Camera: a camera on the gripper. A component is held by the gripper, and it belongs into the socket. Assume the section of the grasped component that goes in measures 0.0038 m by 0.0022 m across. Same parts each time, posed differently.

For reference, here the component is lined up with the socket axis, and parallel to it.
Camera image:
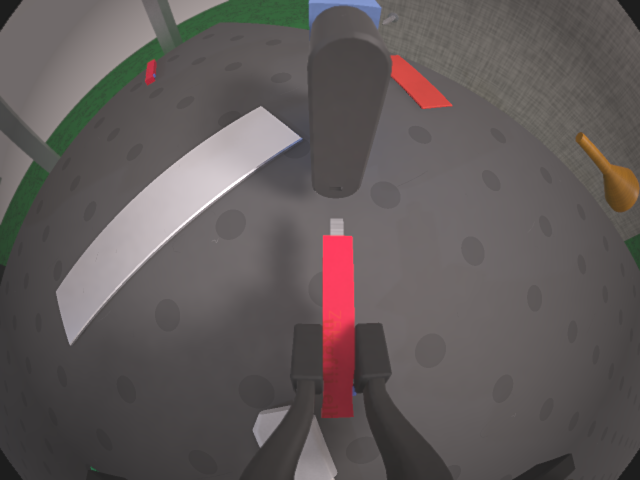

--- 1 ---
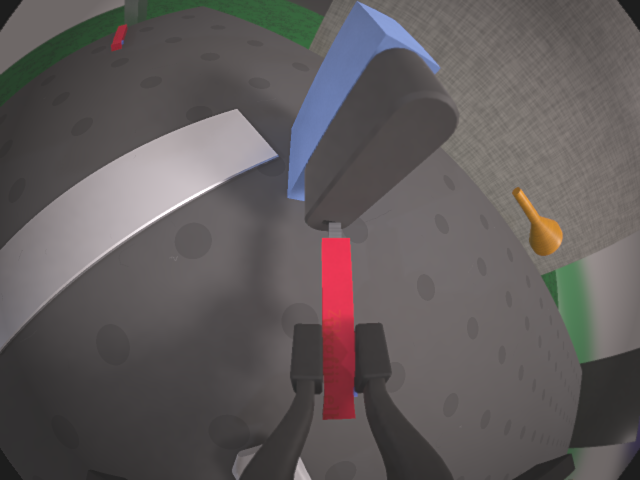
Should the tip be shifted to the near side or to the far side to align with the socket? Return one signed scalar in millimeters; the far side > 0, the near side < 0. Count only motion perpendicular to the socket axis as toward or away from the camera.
-0.9

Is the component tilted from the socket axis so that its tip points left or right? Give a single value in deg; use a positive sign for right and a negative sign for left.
+1

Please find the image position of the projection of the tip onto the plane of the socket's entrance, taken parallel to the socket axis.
[334, 223]

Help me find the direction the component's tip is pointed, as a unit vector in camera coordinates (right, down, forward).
[0.00, -0.91, 0.42]

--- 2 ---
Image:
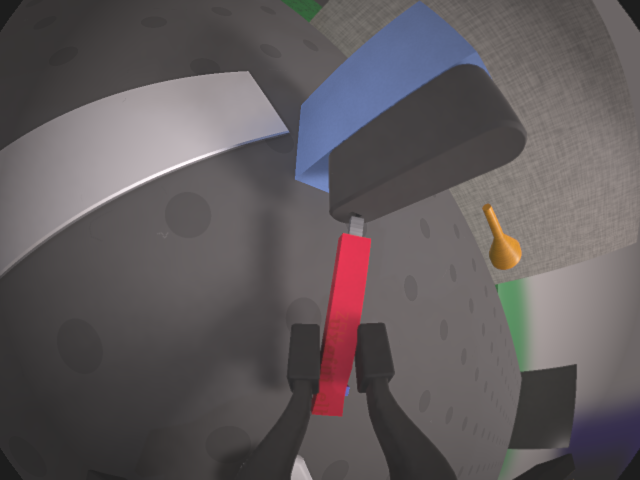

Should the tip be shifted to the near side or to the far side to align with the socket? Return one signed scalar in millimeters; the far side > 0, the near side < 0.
-1.4

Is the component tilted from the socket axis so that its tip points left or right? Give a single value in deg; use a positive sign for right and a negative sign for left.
+10

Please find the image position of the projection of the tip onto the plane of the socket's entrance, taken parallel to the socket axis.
[356, 217]

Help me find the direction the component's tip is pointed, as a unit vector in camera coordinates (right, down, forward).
[0.16, -0.95, 0.26]

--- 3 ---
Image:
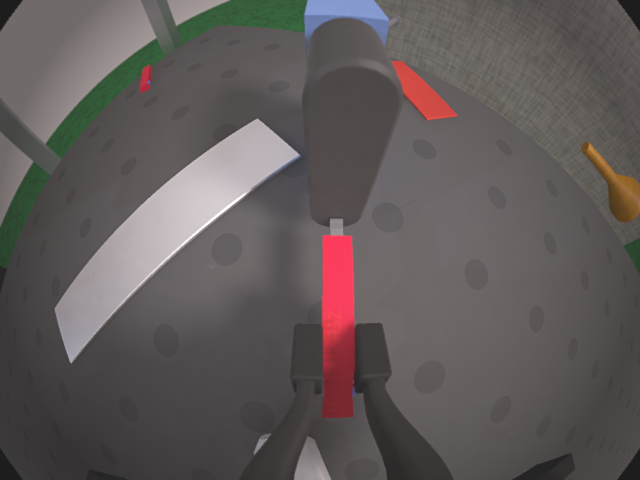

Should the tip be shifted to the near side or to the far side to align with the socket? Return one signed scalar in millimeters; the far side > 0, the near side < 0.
0.0

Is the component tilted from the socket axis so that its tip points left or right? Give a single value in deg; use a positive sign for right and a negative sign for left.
0

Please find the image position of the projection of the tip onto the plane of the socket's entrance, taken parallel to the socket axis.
[336, 219]

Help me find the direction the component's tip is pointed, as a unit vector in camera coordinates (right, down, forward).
[0.00, -0.94, 0.33]

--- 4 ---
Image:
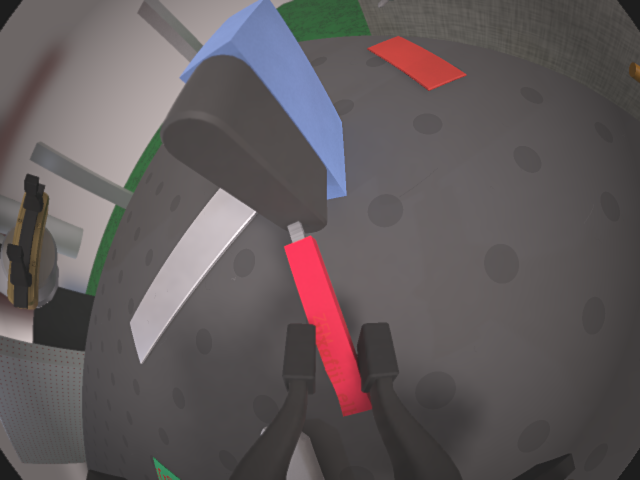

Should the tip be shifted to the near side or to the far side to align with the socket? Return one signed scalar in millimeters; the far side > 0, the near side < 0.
+3.2

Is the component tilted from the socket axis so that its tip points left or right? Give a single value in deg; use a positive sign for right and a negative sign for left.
-19

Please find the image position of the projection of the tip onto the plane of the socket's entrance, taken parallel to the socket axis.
[294, 221]

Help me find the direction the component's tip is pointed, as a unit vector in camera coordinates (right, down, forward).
[-0.32, -0.90, 0.29]

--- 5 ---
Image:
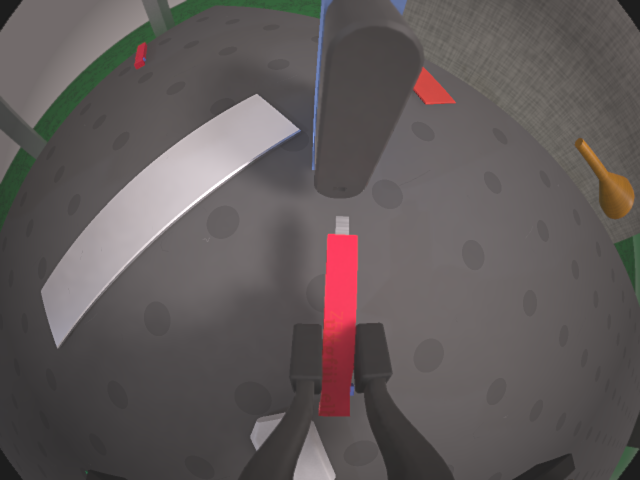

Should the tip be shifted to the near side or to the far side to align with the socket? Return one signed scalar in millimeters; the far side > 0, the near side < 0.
-2.5

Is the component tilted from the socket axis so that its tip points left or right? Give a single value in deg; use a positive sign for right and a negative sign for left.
+2

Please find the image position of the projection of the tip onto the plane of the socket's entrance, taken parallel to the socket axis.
[341, 193]

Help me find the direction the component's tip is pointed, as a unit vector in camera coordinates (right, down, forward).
[0.05, -0.96, 0.27]
